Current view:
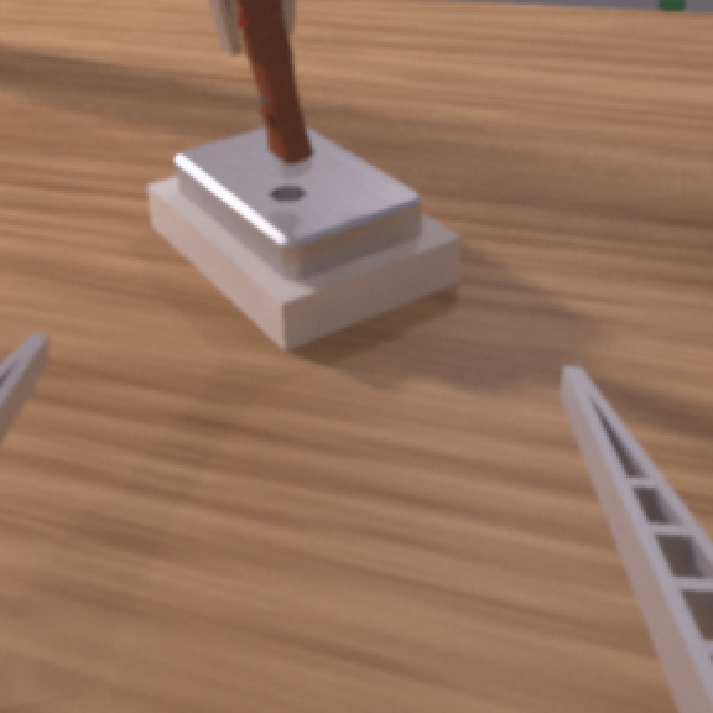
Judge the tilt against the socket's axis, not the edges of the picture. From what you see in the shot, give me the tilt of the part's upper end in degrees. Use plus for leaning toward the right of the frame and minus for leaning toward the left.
-8.5°
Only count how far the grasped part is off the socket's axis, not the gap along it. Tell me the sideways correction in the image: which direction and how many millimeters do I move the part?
Left, 2.1 mm
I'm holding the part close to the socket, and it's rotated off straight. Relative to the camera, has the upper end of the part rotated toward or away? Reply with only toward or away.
toward
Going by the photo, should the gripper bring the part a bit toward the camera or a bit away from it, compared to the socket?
A bit away from the camera, 4.2 mm.
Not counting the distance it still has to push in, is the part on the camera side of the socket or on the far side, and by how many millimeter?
On the camera side, 4.2 mm.
